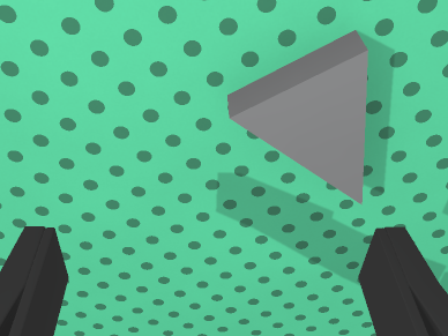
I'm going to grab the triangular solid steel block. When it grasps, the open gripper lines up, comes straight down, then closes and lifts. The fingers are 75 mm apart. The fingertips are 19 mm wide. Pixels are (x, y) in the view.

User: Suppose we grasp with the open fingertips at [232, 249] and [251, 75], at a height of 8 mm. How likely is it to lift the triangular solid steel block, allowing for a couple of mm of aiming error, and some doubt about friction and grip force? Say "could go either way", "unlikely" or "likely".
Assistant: could go either way
